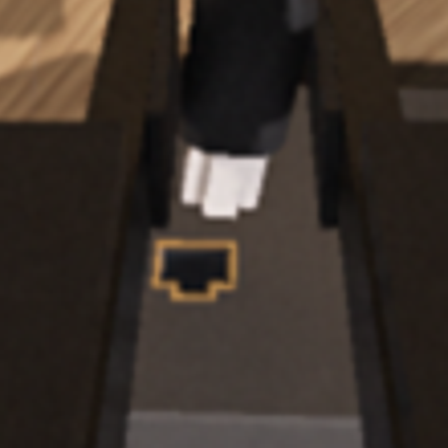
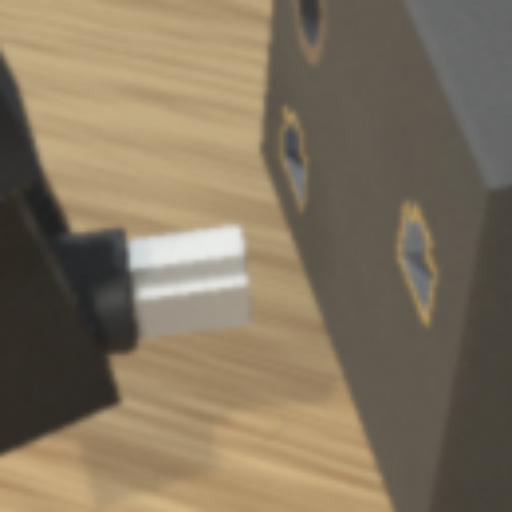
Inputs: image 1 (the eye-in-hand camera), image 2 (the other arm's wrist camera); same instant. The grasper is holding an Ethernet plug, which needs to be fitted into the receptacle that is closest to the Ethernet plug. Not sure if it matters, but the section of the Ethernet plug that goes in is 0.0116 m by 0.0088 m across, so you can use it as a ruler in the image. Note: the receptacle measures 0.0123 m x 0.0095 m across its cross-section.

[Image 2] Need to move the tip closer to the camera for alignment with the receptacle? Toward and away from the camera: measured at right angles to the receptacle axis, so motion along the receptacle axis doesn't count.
yes
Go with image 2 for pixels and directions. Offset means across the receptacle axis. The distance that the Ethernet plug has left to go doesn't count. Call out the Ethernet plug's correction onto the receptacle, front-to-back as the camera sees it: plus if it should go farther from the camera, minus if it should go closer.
-4.4 mm
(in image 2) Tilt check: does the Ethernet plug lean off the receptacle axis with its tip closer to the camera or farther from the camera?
closer
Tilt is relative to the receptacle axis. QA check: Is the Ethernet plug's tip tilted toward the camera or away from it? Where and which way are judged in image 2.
The tip is tilted 10° toward the camera.
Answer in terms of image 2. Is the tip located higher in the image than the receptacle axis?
yes
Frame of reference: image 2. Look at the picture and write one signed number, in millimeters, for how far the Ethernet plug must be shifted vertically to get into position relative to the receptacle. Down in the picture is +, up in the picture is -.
+2.0 mm
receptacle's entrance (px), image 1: (195, 264)
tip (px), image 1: (218, 189)
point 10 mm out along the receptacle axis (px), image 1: (193, 234)
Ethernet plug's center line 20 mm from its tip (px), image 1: (235, 106)
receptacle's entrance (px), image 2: (416, 264)
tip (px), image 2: (245, 274)
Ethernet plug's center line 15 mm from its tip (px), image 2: (131, 289)
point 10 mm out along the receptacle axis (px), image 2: (341, 275)
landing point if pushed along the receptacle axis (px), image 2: (405, 250)
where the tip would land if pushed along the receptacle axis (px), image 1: (221, 257)
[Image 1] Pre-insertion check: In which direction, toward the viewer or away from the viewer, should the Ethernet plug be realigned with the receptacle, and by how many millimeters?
Toward the viewer, 1.1 mm
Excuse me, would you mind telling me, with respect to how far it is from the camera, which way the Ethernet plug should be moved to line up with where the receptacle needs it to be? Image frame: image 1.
Nearer the camera
